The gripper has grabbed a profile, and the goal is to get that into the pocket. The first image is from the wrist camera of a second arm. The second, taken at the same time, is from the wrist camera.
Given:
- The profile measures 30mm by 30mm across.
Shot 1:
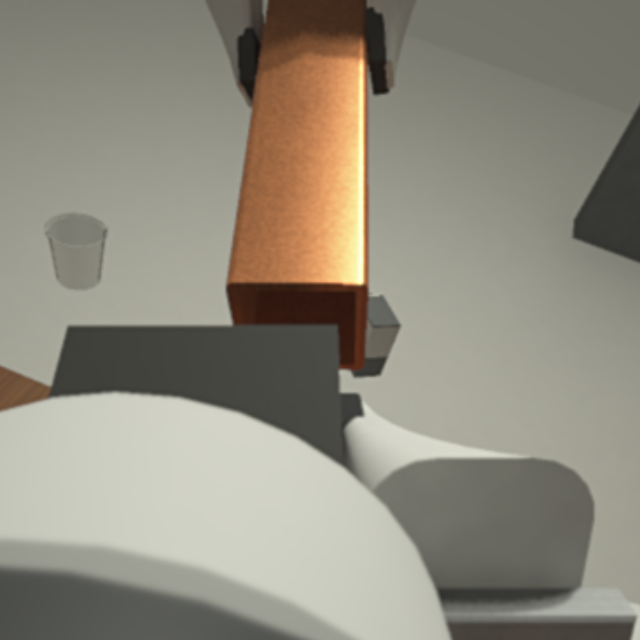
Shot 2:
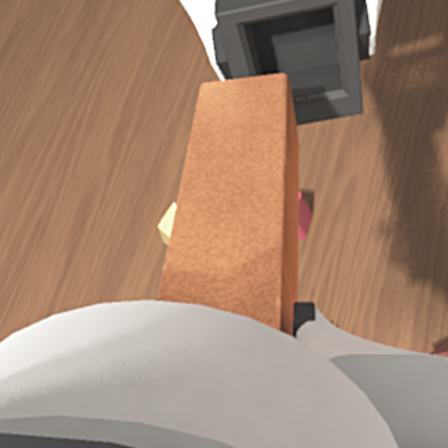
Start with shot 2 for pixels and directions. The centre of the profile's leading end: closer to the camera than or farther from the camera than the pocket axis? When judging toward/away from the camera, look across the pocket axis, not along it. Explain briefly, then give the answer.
Shot 2: leading end at (252,118), pocket at (296,62)
Shot 1: leading end at (299,329), pocket at (212,397)
Let g be the gap along the axis, d the offset away from shot 2's camera, and s the offset to the right in shot 2
s ≈ -16.5 mm
In shot 2 it looks 16.2 mm out along the axis: 0.51 g + 0.86 d + 0.06 s = 16.2
In shot 1 it looks 16.9 mm out along the axis: 0.81 g - 0.56 d - 0.19 s = 16.9
Solving: g = 21.9 mm, d = 7.0 mm
So: farther

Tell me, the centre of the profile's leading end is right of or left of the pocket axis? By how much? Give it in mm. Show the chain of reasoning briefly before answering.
Leading end at (252,118), pocket at (296,62)
Gap along the axis ≈ 21.9 mm
Pushed straight in, it lands at (251,81)
Its miss has a component of 45.0 px left
Scale that way ≈ 2.73 px/mm
Offset = 45.0 / 2.73 = 16.5 mm
So: left, 16.5 mm

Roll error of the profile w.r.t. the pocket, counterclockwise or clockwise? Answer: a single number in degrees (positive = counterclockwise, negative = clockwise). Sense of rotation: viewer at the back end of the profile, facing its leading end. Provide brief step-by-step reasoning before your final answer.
Across its leading end, its midline runs from (210,123) to (294,114)
Matched to the pocket, that would run from (210,125) to (294,112)
So it's rolled about 2° clockwise
So: -2

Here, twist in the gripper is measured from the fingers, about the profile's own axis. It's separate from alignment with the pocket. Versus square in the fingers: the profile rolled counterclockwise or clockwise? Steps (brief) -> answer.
Across its leading end, its midline runs from (210,123) to (294,114)
Square in the fingers, that would run from (209,118) to (294,119)
So it's rolled about 8° counterclockwise
So: counterclockwise

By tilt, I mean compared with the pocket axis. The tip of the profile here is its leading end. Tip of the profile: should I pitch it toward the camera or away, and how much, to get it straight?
Toward, 2°

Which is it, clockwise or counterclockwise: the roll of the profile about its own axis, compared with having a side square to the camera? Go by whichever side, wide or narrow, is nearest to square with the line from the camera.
counterclockwise
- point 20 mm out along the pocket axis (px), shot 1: (219,323)
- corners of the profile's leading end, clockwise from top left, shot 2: (198,83), (288,72), (300,150), (220,158)
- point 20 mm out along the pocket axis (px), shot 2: (298,95)
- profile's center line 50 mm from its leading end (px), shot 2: (242,220)
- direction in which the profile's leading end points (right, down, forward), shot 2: [0.01, -0.82, 0.57]
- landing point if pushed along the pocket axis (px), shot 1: (299,409)

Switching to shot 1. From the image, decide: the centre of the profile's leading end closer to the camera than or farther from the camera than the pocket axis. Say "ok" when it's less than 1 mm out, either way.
farther

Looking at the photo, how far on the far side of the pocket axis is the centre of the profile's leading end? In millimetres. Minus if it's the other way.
2.7
